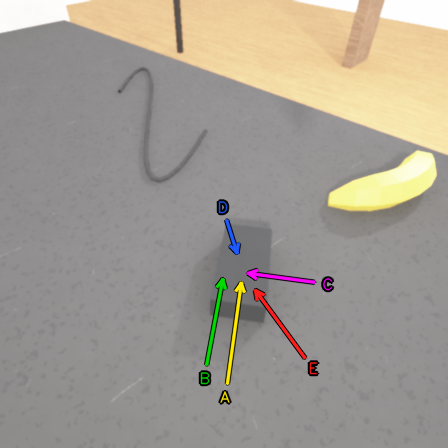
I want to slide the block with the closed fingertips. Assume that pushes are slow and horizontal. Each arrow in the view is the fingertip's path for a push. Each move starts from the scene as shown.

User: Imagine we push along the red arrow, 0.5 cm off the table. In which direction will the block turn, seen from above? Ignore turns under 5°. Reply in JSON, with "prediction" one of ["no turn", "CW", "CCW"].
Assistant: {"prediction": "CW"}

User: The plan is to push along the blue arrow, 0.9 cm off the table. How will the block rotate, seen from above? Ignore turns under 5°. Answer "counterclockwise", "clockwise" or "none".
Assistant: none

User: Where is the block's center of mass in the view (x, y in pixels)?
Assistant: (243, 269)
